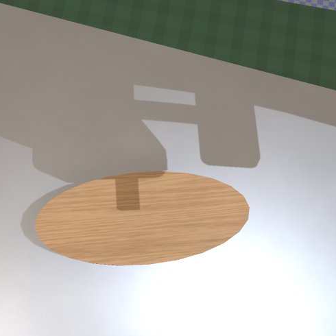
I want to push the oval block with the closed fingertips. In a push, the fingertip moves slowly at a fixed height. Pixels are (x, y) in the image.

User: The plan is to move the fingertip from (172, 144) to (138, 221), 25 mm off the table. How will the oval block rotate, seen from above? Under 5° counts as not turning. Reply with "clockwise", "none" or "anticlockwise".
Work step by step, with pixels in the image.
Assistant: In the image, it goes mostly down.
The center of mass is at (139, 220).
The push's line passes through the center of mass.
Pushing down, through the center of mass, slides it with almost no turn.
Answer: none
